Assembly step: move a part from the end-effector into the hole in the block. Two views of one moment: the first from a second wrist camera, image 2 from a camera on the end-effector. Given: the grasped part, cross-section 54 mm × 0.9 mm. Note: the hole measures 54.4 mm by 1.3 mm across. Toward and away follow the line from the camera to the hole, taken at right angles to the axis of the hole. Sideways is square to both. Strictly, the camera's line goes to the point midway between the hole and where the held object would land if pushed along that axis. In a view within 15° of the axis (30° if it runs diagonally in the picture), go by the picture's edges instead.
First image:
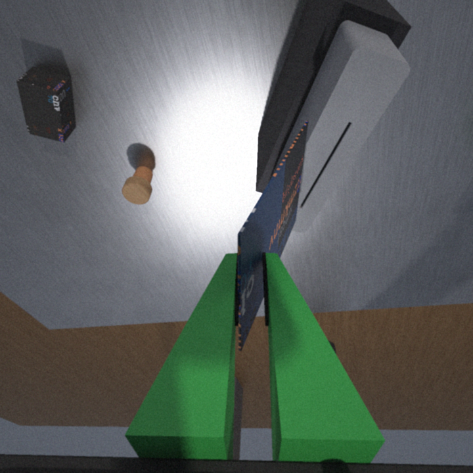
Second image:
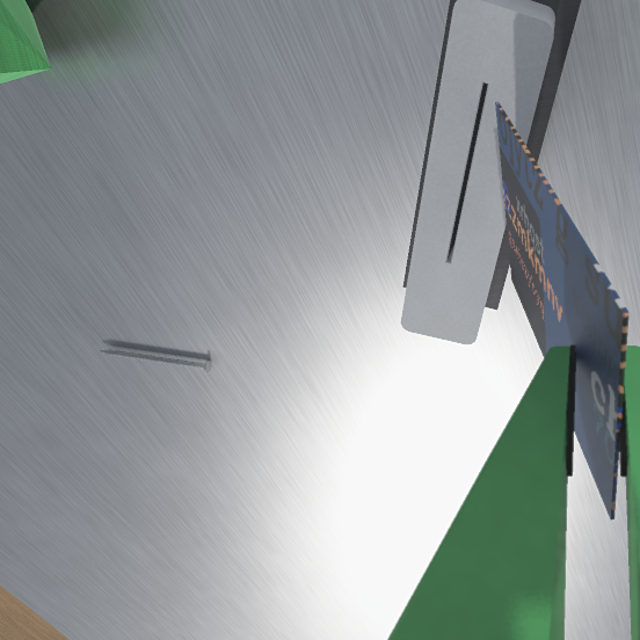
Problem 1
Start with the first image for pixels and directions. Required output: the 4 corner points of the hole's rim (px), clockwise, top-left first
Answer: (347, 124), (350, 125), (302, 207), (300, 206)
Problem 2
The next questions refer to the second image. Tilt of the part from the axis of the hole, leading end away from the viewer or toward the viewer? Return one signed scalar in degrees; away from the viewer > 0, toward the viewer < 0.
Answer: -1
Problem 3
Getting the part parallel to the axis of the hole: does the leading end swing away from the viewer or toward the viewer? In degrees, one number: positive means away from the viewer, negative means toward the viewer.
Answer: 1
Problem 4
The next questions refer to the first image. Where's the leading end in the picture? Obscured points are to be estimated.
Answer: (300, 175)
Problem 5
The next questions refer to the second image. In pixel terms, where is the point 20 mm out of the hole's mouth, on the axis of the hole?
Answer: (454, 207)
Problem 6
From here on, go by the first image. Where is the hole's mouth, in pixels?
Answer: (322, 170)
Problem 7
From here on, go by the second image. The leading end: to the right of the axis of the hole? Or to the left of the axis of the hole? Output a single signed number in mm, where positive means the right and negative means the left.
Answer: 12
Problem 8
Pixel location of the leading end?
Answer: (505, 199)
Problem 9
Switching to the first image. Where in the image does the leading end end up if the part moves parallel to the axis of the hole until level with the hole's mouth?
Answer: (299, 165)
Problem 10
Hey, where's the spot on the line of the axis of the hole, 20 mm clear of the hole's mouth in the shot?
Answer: (327, 195)
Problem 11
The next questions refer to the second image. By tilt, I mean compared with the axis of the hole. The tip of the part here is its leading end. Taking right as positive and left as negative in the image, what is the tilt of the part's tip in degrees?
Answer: -19°
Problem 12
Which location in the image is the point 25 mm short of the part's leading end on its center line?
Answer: (528, 247)
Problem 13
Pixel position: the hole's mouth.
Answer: (465, 180)
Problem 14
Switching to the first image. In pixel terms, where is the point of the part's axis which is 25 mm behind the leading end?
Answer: (288, 201)
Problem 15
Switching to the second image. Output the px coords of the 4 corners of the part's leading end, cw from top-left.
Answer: (495, 107), (499, 106), (513, 275), (511, 275)
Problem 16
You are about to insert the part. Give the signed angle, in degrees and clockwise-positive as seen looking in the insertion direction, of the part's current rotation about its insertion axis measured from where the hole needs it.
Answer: -18°
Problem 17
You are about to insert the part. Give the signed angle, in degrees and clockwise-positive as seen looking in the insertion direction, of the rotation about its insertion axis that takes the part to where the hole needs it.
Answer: +18°
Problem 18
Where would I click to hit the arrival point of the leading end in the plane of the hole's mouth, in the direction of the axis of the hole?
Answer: (508, 189)
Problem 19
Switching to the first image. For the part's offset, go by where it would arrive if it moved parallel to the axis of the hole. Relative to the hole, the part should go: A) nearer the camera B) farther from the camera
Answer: B
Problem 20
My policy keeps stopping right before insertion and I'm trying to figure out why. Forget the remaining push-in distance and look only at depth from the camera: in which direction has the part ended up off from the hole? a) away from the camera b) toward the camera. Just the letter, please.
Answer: b
